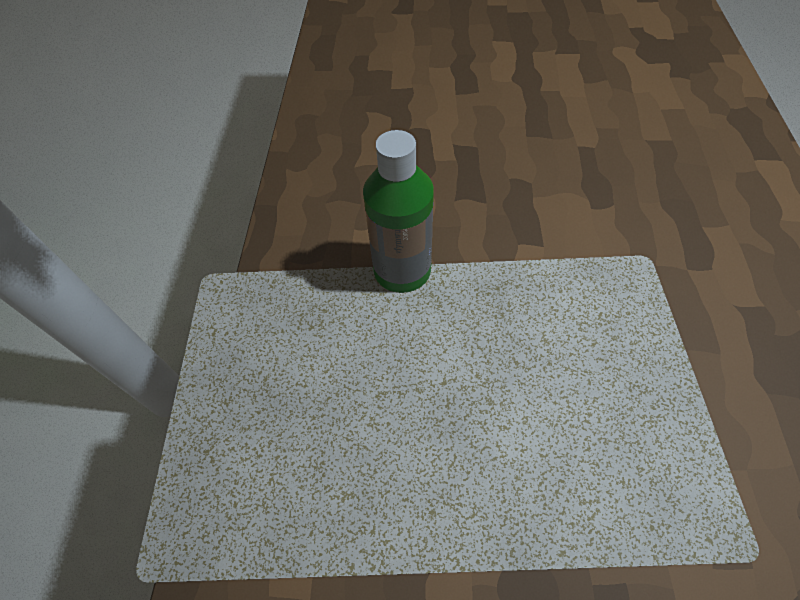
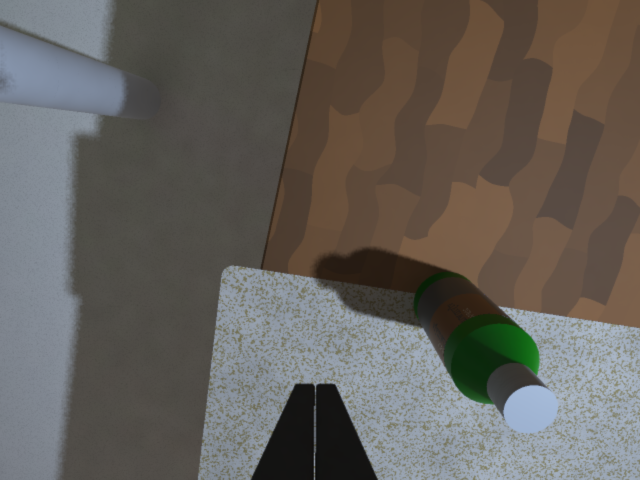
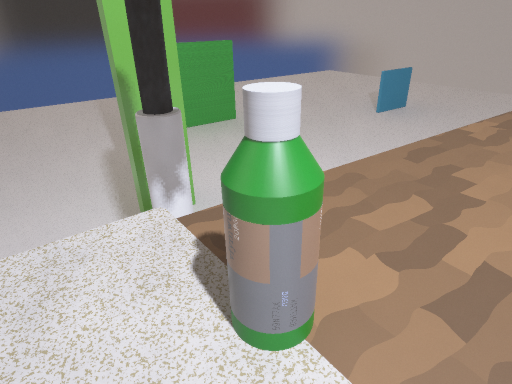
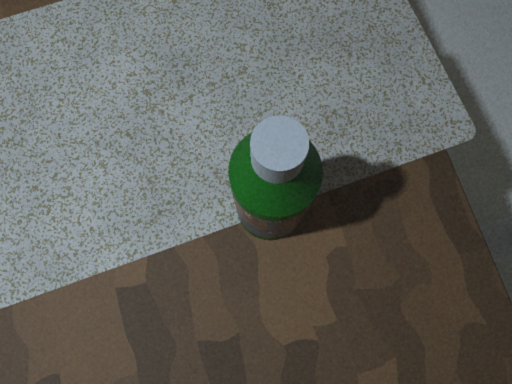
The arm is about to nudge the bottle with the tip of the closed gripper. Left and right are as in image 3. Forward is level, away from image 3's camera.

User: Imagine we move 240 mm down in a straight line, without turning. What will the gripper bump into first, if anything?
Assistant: Nothing
